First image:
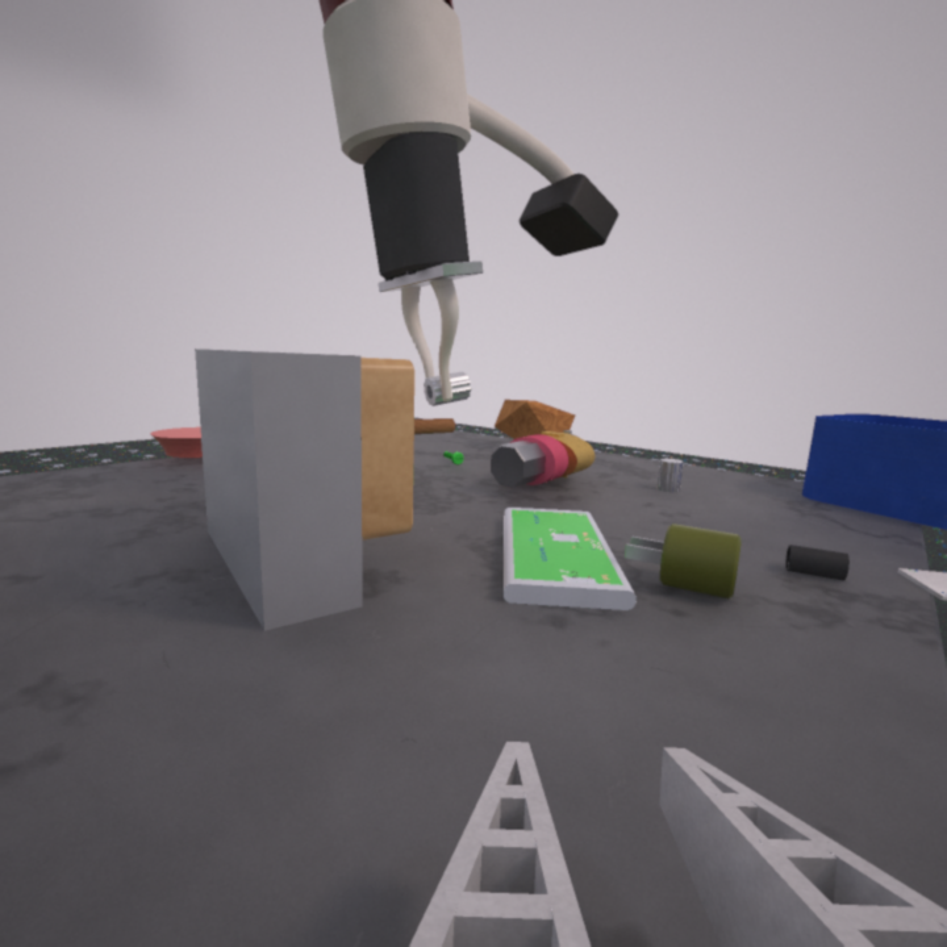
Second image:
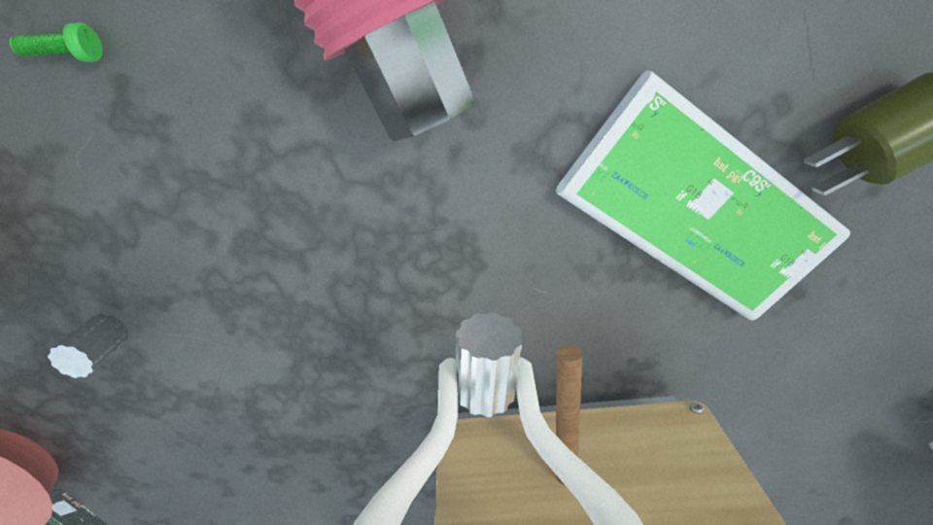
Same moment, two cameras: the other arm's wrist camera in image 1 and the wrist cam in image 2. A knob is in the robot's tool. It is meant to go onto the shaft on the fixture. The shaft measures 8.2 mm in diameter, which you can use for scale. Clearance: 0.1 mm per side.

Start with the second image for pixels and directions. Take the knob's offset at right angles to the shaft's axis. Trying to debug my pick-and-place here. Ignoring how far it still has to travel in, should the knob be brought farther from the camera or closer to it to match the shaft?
Farther
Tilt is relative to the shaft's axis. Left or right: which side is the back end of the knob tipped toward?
Right
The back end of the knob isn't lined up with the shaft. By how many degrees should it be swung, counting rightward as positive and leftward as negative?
-7°
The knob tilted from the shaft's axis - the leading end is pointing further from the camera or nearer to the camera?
further
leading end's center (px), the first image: [429, 392]
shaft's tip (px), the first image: [451, 425]
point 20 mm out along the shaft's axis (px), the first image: [480, 424]
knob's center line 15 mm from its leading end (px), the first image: [451, 387]
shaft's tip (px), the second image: [569, 353]
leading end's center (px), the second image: [485, 391]
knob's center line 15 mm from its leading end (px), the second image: [487, 357]
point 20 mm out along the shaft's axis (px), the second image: [570, 301]
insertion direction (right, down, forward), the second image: [0.09, 0.88, 0.47]
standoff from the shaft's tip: 1.9 mm
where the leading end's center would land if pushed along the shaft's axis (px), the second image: [485, 396]
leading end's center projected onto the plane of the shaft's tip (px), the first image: [426, 392]
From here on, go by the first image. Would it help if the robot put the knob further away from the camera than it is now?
No
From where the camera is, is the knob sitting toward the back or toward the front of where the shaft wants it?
back
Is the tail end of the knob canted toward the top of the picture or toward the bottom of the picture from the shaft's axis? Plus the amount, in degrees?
9° up
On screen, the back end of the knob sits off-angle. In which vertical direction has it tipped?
Up
